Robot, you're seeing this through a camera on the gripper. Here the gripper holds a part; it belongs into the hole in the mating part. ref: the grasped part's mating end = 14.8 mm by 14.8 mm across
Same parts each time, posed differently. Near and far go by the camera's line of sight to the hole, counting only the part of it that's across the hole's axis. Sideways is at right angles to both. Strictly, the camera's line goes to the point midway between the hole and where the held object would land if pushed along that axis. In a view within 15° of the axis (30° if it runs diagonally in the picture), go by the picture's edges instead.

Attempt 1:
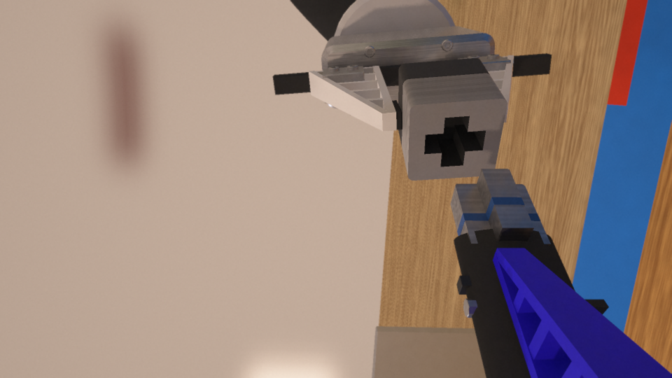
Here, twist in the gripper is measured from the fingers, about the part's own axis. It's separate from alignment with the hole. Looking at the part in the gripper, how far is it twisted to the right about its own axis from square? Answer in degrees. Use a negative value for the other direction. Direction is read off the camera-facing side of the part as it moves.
0

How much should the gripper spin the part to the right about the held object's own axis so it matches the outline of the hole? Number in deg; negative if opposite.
-5

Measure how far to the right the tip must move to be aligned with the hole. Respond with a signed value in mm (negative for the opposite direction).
-2
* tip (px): (486, 192)
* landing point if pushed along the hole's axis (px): (464, 139)

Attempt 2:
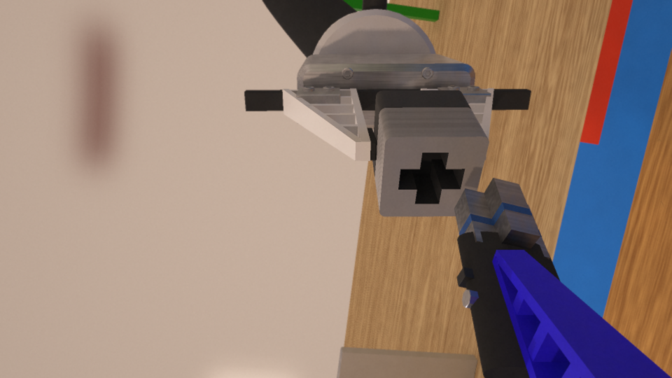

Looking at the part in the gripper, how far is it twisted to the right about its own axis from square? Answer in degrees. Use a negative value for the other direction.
+13

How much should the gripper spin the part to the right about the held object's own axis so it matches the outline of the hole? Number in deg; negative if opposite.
-13

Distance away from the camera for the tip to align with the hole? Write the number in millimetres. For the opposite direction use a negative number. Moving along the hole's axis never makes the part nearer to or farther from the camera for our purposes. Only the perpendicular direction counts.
-5

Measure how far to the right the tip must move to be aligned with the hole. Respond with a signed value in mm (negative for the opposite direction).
-10
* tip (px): (490, 204)
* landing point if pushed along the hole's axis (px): (479, 180)

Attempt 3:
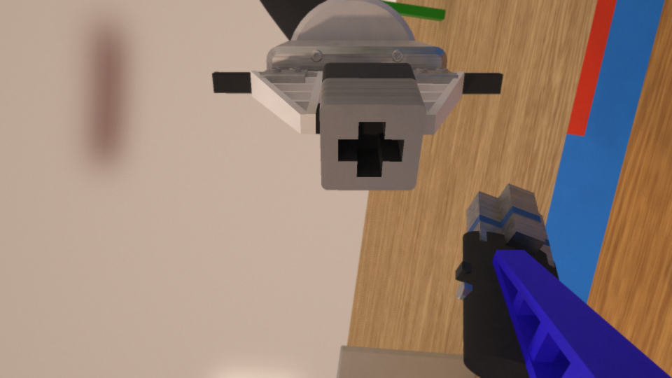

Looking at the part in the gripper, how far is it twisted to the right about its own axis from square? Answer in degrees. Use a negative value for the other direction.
+15

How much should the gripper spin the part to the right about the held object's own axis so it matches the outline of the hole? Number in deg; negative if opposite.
-16

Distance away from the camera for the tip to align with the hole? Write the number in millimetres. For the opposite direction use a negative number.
-18

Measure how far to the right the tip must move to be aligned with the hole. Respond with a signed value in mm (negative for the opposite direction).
-25
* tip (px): (503, 211)
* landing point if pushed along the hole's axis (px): (488, 180)
